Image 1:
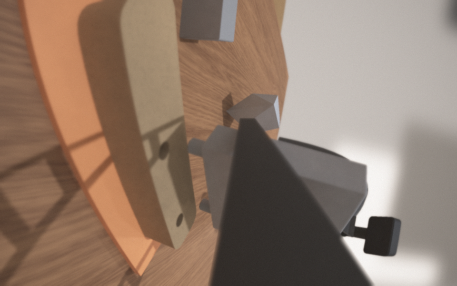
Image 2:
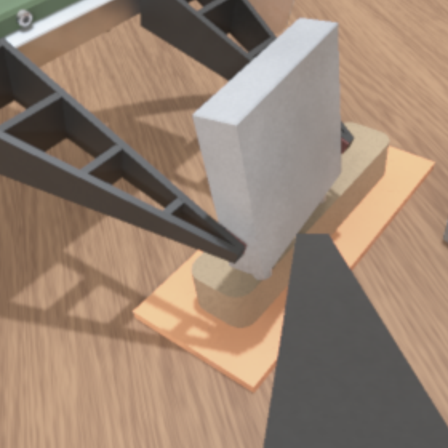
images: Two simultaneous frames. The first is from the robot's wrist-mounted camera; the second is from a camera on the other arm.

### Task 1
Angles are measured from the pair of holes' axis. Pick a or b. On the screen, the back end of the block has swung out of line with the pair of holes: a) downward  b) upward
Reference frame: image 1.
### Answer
a
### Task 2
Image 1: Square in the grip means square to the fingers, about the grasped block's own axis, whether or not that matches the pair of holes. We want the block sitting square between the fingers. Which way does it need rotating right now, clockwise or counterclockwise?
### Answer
It needs rotating clockwise, by 6°.
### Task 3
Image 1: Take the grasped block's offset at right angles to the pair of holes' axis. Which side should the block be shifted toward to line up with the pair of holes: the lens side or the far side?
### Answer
the lens side
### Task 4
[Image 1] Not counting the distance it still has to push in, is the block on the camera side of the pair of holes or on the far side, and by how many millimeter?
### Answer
On the far side, 12.6 mm.
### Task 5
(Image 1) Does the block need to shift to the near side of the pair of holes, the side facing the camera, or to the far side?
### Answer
near
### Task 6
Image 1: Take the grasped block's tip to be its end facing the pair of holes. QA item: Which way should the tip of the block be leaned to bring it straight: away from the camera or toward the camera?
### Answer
The tip should be leaned 2° toward the camera.
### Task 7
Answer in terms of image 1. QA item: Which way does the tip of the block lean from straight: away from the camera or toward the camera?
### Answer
The tip leans 2° away from the camera.
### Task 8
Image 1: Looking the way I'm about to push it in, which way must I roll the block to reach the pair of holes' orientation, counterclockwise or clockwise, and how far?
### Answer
Clockwise, 6°.
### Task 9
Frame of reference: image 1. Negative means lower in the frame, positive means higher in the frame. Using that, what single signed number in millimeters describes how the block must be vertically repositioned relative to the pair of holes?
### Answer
-7.5 mm
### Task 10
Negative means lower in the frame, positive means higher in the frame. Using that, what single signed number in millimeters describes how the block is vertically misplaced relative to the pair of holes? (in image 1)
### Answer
+7.5 mm
